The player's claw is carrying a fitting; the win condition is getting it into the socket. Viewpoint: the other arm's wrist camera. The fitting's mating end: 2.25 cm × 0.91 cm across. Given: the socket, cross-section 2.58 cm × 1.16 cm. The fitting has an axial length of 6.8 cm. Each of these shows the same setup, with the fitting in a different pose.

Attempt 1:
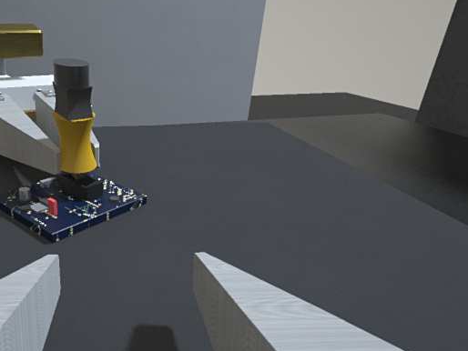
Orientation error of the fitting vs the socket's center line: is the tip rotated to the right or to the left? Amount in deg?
0.7 deg right

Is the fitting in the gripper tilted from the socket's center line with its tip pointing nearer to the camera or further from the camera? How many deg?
2.4 deg further

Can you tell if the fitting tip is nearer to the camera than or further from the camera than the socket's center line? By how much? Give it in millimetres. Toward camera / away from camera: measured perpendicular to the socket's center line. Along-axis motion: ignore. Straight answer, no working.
1.4 mm nearer

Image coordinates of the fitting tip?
(77, 176)

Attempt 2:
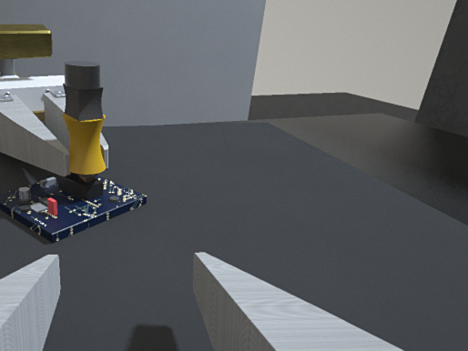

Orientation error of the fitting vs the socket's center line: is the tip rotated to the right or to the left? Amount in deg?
0.1 deg right

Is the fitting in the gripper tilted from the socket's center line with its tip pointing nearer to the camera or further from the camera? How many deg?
0.8 deg nearer

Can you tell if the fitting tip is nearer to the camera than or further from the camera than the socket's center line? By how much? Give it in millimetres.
4.4 mm nearer

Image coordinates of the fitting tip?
(85, 178)

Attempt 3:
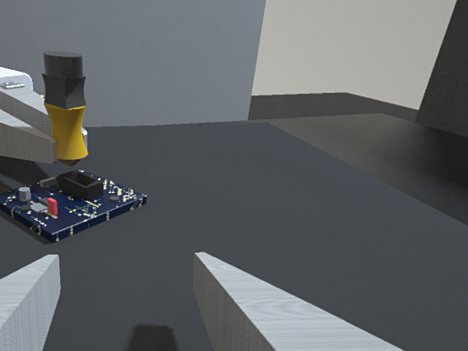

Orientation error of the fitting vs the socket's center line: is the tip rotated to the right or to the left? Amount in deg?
0.1 deg left

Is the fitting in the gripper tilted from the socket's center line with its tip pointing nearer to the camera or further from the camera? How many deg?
1.5 deg further

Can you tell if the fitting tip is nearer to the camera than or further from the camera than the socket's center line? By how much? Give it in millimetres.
14.6 mm further

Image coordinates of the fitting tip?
(68, 164)

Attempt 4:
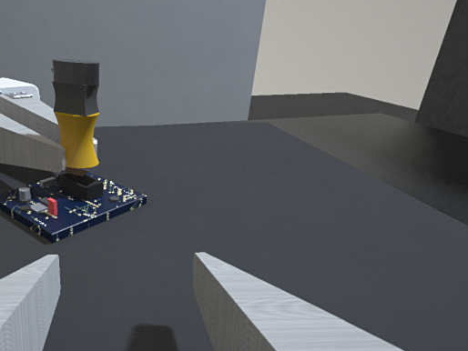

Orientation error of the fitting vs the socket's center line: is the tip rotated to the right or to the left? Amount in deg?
1.7 deg left

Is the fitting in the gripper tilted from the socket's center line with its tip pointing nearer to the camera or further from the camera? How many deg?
1.3 deg nearer

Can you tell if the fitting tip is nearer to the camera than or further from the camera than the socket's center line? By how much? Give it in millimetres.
4.1 mm further

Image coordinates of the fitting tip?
(77, 173)

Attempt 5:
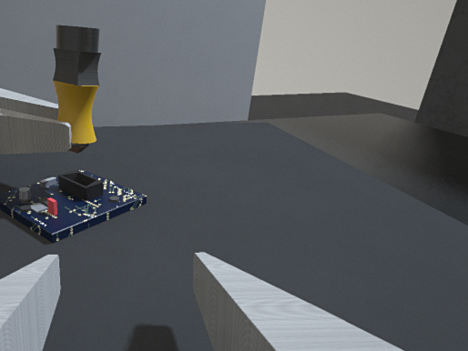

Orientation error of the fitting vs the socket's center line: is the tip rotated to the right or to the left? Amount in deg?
4.3 deg left

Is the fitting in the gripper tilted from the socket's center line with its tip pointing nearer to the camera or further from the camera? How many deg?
2.9 deg nearer

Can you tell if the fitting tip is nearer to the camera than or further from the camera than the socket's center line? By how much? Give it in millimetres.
4.8 mm nearer

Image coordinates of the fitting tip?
(73, 150)

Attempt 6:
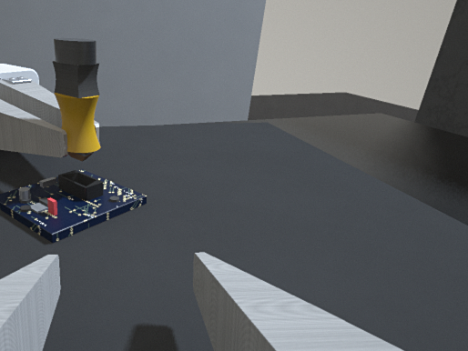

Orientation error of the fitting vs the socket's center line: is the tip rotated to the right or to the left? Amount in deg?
0.0 deg

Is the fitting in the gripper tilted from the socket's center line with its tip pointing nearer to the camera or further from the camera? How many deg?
0.0 deg

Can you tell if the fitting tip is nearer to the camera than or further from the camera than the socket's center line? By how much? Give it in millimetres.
0.0 mm

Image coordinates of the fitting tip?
(79, 158)

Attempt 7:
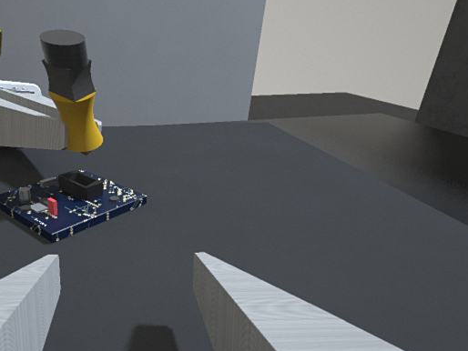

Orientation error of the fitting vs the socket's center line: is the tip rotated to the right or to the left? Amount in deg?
7.5 deg right

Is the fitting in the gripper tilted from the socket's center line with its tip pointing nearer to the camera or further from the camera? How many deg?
14.7 deg further

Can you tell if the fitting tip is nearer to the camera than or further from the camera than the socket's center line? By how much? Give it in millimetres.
0.7 mm nearer

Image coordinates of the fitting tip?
(83, 151)

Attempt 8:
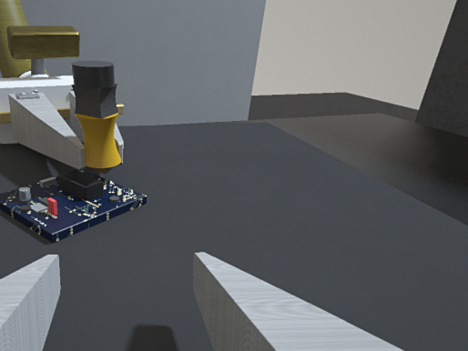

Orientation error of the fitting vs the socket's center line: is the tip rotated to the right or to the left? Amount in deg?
4.0 deg right

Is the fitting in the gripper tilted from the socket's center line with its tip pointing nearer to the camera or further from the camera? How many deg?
3.0 deg further

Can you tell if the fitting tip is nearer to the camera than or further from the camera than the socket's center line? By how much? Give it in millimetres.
10.4 mm further

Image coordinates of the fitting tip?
(101, 171)
